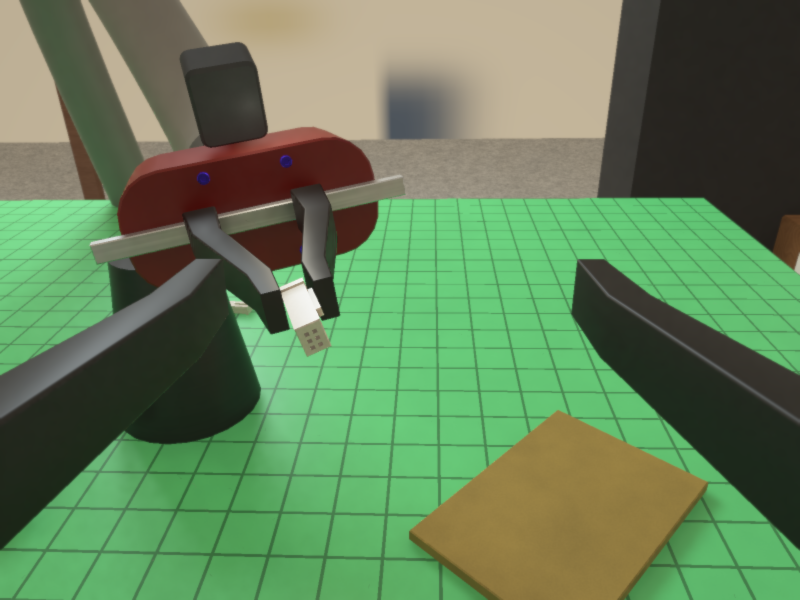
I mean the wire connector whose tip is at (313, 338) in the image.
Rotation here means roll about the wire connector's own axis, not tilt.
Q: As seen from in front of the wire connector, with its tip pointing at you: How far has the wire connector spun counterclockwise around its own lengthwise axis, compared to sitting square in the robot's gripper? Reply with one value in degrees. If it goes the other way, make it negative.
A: 10
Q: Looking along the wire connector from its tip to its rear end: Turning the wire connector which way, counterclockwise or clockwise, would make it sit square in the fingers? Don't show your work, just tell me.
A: clockwise
